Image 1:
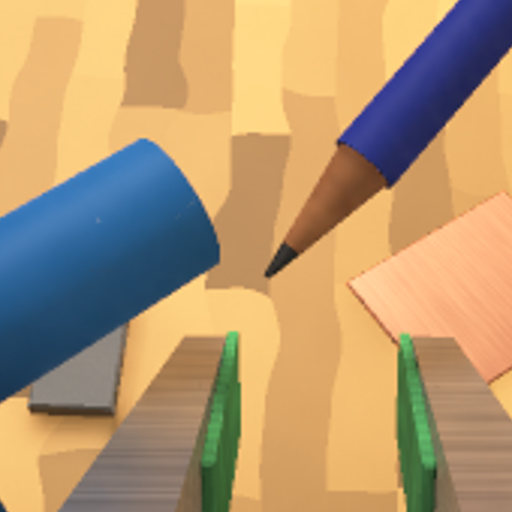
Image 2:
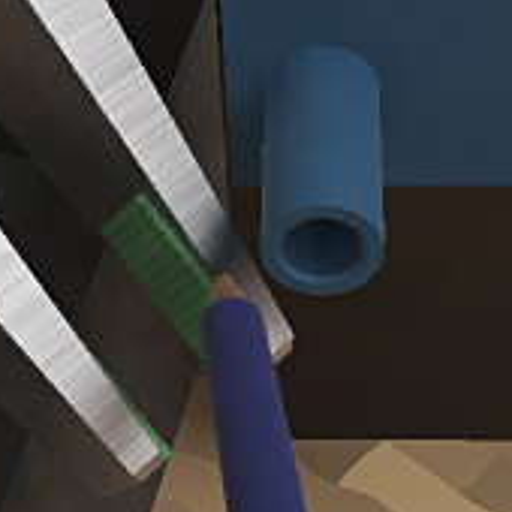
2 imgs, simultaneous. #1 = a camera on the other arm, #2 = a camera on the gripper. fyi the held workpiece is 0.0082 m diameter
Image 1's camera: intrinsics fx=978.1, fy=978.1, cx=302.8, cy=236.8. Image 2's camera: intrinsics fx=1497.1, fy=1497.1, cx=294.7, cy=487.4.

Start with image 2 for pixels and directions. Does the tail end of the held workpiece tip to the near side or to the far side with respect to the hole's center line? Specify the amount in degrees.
20° to the near side
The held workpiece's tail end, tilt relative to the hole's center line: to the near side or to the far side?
Near side
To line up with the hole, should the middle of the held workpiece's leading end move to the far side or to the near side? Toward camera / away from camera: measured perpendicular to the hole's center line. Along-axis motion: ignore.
Near side
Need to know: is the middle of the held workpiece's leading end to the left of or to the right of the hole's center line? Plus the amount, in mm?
13.6 mm left
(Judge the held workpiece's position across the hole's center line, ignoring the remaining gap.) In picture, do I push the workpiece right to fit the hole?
Yes
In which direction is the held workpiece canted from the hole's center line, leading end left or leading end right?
Left
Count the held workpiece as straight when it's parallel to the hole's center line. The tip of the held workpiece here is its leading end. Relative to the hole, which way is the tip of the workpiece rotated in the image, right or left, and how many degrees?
Left, 7 degrees
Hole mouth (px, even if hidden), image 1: (177, 203)
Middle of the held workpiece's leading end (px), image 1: (266, 276)
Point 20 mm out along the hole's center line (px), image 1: (313, 121)
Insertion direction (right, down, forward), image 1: [-0.78, 0.51, -0.36]
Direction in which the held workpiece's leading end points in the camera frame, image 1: [-0.65, 0.75, -0.10]
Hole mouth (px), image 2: (322, 251)
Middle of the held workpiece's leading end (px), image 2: (221, 269)
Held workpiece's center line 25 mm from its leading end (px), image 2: (237, 357)
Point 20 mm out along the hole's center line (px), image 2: (322, 363)
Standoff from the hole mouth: 2.4 mm
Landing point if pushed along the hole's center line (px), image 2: (222, 256)
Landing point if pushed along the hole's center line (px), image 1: (248, 288)
